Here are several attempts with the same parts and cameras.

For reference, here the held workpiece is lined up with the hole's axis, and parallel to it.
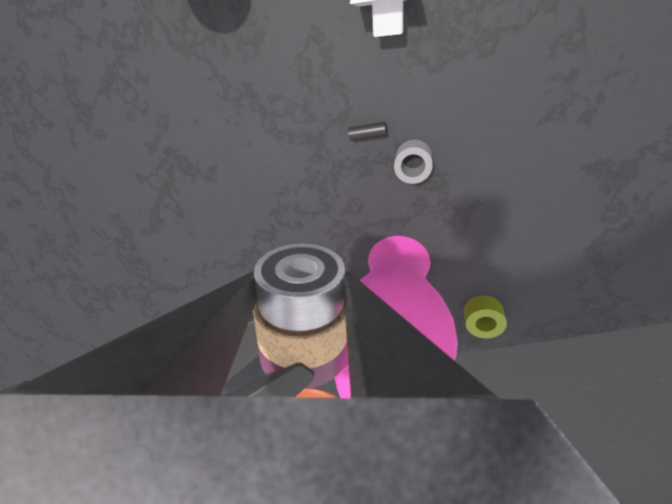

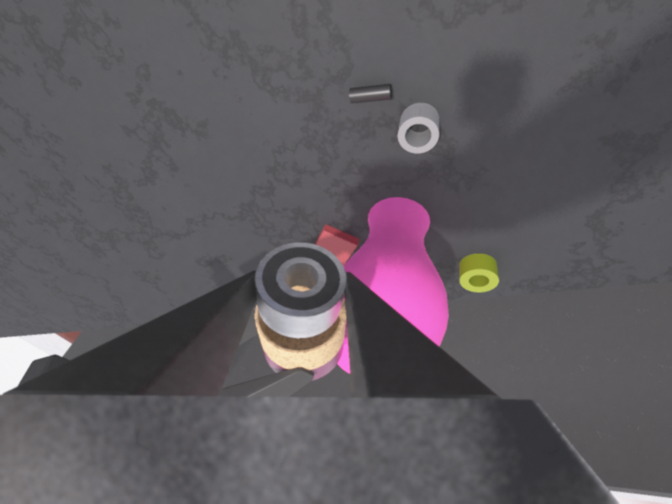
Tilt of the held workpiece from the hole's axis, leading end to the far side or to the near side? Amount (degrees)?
1 degree to the far side
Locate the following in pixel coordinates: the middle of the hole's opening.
(300, 310)
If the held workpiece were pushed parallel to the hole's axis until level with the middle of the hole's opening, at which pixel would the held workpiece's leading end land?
(300, 310)
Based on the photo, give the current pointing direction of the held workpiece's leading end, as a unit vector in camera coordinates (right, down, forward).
[-0.11, 0.65, 0.75]

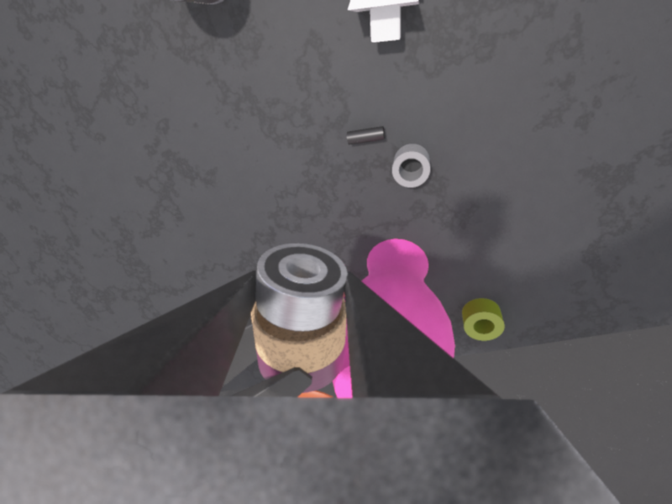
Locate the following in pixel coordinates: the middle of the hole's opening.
(299, 307)
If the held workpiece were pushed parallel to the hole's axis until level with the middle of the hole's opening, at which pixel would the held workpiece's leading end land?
(299, 307)
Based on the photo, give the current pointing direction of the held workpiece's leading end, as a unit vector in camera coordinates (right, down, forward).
[-0.16, 0.83, 0.53]

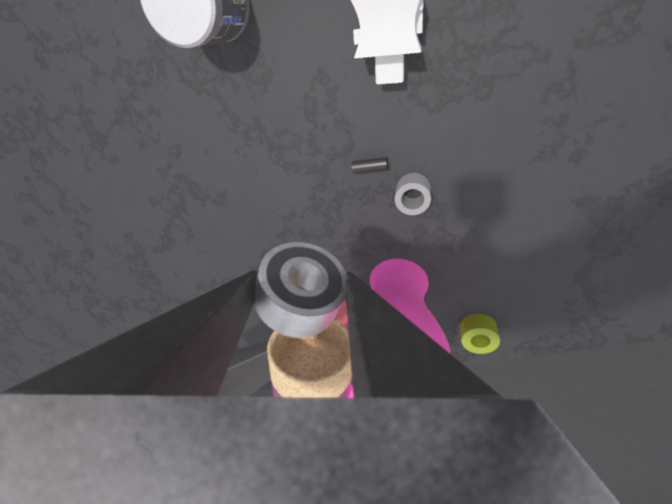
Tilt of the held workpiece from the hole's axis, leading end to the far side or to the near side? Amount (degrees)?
14 degrees to the far side
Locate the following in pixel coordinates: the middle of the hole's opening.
(310, 344)
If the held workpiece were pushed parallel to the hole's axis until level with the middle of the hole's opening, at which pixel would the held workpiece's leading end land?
(299, 344)
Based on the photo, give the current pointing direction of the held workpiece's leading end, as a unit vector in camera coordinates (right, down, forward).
[-0.27, 0.65, 0.71]

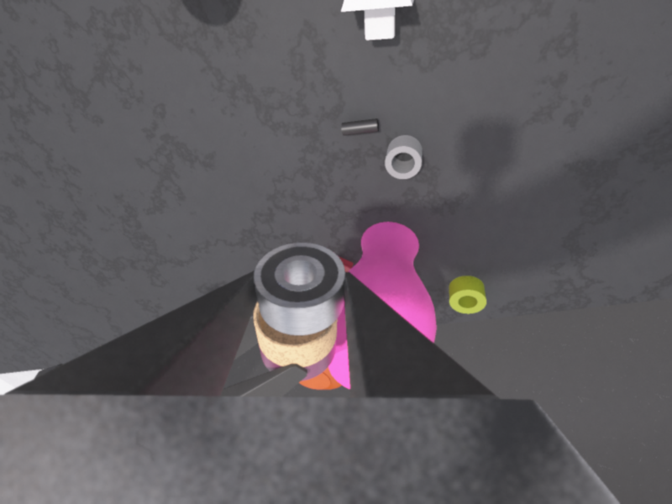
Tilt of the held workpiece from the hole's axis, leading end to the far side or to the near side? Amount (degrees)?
0 degrees
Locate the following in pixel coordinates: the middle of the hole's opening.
(295, 311)
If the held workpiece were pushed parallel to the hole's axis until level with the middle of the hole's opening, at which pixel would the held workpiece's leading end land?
(303, 330)
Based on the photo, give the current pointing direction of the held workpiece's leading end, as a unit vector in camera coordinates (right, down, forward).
[-0.01, 0.75, 0.66]

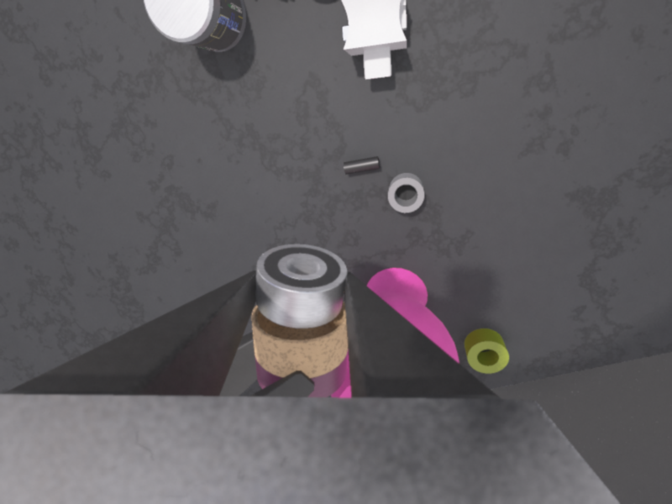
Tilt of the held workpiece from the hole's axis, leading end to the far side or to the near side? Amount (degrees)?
6 degrees to the far side
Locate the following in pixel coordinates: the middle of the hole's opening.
(300, 311)
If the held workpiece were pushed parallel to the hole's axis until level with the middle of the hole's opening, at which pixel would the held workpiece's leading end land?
(299, 309)
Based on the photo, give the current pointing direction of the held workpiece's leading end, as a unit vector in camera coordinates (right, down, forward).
[-0.12, 0.87, 0.47]

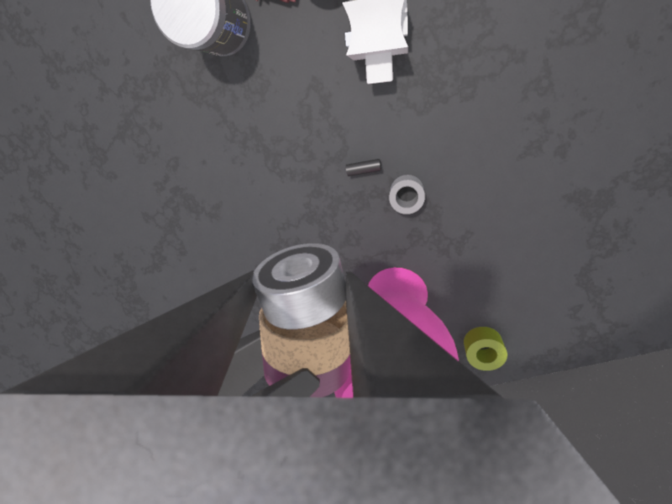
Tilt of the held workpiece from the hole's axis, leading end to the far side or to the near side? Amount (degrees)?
5 degrees to the far side
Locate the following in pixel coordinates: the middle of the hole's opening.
(306, 311)
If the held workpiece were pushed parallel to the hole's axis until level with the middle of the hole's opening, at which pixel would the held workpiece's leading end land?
(306, 315)
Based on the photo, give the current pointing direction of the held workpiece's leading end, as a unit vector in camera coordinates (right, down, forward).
[0.21, 0.85, 0.47]

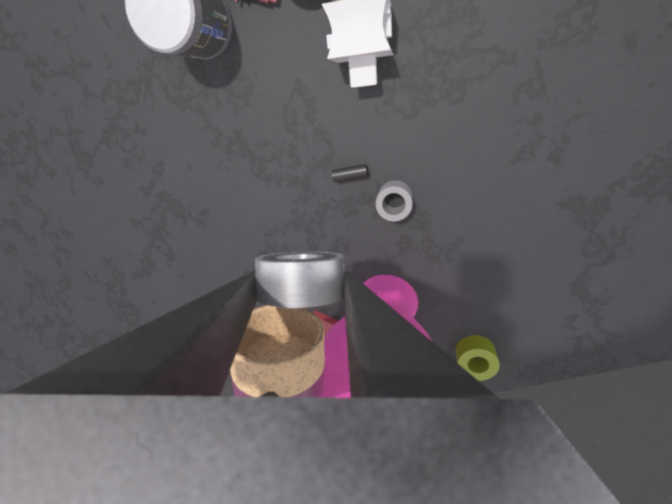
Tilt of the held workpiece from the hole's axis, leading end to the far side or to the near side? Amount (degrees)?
19 degrees to the near side
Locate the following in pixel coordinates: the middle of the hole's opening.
(276, 330)
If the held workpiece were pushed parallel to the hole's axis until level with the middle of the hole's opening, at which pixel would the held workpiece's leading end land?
(302, 325)
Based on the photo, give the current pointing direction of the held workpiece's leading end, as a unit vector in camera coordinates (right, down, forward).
[0.02, 1.00, 0.09]
